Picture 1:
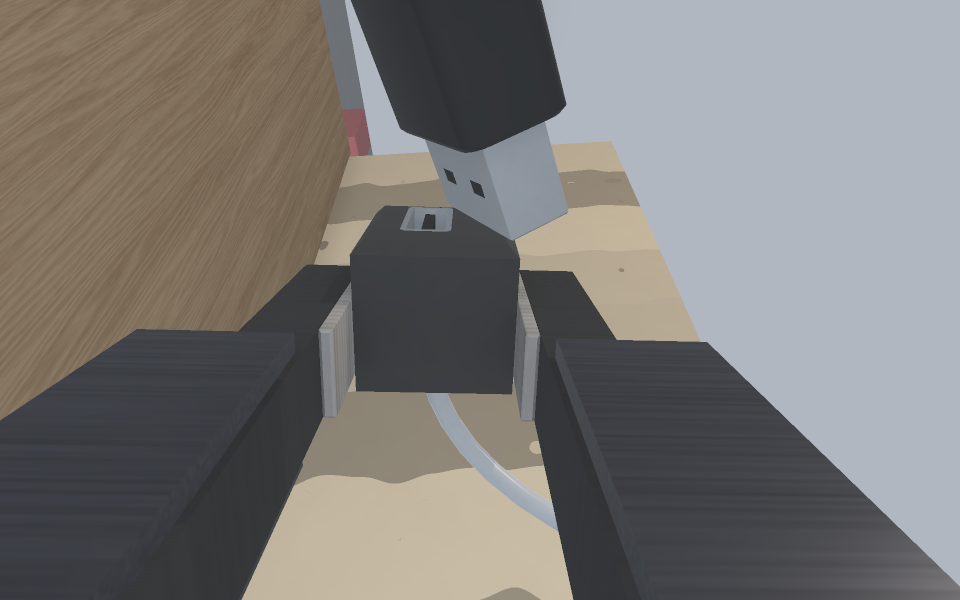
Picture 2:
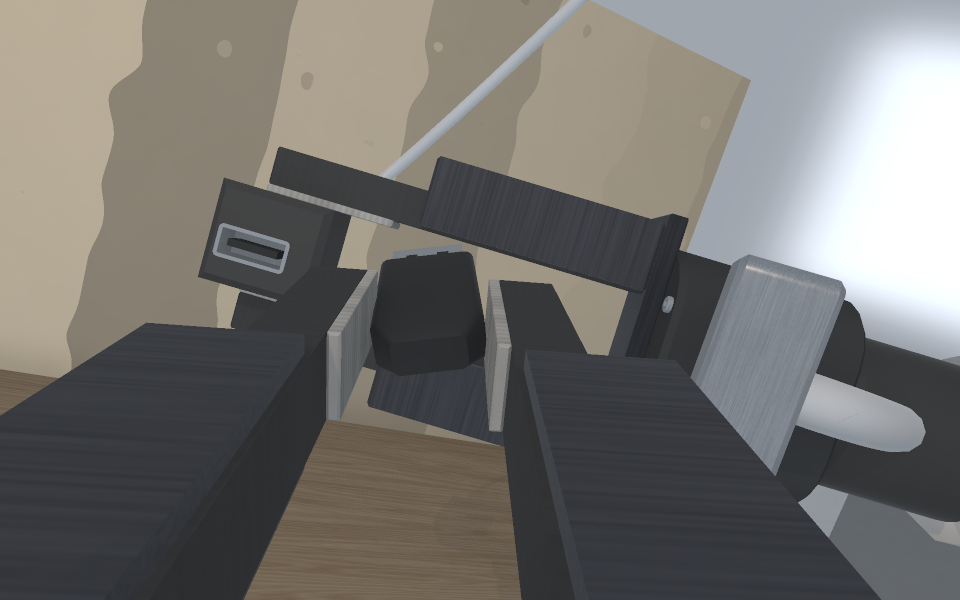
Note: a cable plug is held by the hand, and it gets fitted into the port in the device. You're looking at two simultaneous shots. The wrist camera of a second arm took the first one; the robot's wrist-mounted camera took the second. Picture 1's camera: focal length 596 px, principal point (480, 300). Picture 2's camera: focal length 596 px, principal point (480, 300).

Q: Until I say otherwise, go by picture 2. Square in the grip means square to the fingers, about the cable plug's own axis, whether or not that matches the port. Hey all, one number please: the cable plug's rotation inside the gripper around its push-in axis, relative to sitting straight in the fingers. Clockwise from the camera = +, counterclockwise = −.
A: -9.8°
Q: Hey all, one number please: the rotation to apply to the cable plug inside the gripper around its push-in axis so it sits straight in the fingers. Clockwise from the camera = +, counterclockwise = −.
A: 9.8°
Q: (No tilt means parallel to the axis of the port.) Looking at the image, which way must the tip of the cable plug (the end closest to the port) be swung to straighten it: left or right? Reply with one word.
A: right
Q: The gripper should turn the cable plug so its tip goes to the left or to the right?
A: So the tip goes to the right.
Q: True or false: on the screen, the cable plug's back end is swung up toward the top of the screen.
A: False
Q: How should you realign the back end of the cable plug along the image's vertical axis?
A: Tilt it up
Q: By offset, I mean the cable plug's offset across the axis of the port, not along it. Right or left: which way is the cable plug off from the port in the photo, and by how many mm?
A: Right, 53 mm
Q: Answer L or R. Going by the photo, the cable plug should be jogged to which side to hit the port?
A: L
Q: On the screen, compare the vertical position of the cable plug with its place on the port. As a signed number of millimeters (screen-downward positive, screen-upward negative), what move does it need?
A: -3 mm
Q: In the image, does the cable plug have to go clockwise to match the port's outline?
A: Yes.
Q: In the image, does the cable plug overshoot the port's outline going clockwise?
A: No.
